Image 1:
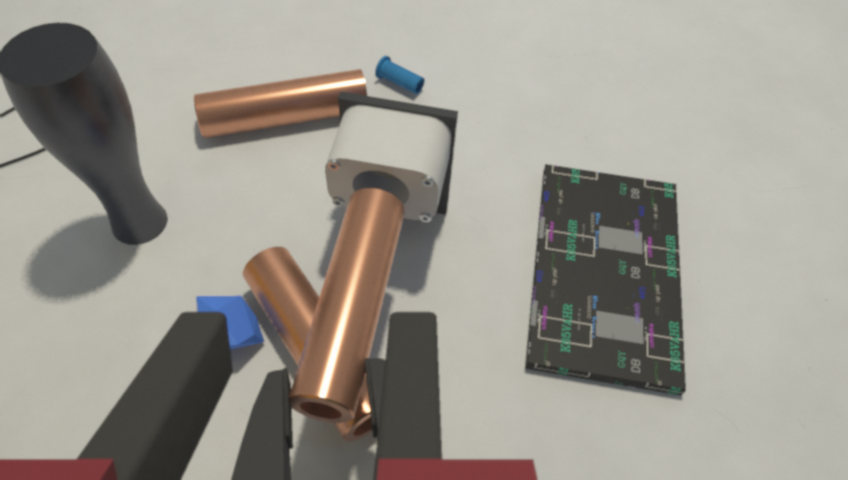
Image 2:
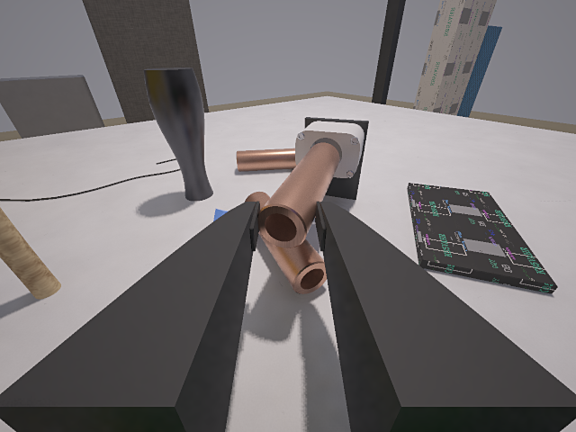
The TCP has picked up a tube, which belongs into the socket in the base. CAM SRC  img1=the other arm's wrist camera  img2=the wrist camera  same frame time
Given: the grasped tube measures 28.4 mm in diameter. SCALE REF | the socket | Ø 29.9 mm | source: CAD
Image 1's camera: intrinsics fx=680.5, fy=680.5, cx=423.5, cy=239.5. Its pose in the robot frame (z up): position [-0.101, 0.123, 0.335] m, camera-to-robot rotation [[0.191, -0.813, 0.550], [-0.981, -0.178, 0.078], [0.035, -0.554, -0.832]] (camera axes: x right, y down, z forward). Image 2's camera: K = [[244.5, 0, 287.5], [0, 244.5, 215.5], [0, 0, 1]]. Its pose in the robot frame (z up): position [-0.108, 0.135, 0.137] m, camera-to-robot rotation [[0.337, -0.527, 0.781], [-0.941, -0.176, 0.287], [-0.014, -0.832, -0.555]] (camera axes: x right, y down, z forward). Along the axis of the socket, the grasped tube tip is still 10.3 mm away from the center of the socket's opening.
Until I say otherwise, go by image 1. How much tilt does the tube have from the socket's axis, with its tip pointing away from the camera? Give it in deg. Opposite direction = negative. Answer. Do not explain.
0

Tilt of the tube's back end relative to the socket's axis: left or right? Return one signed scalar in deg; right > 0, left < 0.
1

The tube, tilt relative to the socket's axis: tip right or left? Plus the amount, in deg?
1° left
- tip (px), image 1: (377, 206)
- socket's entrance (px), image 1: (380, 189)
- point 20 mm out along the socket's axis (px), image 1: (371, 221)
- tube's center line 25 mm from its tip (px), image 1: (365, 247)
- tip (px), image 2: (323, 158)
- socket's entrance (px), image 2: (325, 154)
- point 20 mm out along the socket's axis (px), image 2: (320, 162)
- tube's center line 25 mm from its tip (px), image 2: (316, 169)
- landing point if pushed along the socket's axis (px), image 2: (325, 154)
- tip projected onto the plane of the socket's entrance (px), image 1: (381, 190)

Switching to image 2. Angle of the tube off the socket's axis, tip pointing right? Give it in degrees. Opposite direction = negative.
-1

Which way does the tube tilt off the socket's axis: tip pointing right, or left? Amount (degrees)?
1° left
